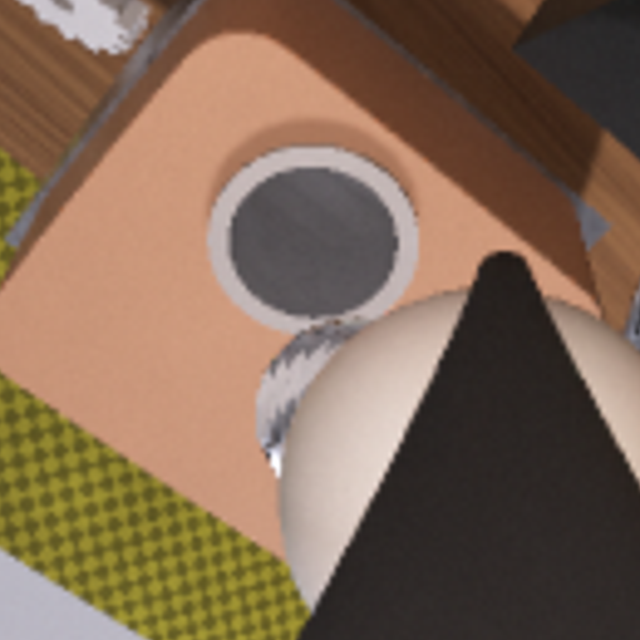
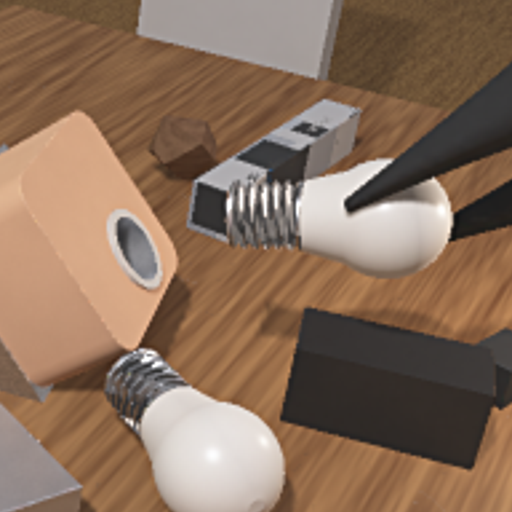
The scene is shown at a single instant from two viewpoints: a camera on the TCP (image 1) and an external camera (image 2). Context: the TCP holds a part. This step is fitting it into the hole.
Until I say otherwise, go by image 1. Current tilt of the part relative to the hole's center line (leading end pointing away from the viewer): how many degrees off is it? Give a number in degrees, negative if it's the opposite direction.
24.8
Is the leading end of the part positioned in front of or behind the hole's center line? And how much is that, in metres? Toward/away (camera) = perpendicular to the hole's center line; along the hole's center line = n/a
behind, 0.0026 m
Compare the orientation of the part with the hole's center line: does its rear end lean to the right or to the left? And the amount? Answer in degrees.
right, 15.5 degrees
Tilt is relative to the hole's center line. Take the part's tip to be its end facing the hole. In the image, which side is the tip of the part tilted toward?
Left
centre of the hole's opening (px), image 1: (312, 244)
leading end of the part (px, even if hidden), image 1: (343, 409)
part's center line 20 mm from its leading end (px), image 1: (388, 436)
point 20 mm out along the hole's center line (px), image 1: (305, 304)
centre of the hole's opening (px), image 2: (136, 248)
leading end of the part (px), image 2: (231, 213)
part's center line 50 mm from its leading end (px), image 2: (376, 218)
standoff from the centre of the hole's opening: 0.0436 m
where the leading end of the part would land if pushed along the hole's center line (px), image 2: (134, 259)
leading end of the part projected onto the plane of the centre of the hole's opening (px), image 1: (353, 263)
